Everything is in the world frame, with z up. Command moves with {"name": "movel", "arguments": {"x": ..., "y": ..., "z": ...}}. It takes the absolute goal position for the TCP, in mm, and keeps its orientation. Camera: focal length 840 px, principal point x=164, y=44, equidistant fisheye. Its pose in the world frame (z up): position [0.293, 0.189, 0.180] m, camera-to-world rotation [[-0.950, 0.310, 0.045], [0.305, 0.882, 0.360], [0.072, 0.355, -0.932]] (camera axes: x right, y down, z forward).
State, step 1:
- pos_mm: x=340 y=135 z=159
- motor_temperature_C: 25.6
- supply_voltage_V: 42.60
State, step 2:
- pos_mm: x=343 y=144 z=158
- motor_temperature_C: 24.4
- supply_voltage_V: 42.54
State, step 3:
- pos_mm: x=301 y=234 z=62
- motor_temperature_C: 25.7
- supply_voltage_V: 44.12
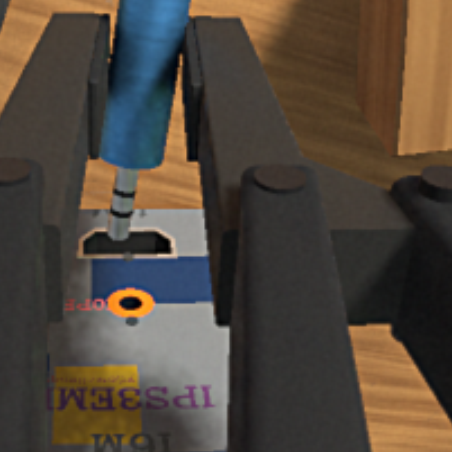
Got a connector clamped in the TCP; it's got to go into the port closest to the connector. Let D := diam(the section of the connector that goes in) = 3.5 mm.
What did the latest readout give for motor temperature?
25.7 C

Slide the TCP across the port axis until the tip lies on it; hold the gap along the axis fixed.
{"name": "movel", "arguments": {"x": 299, "y": 235, "z": 66}}
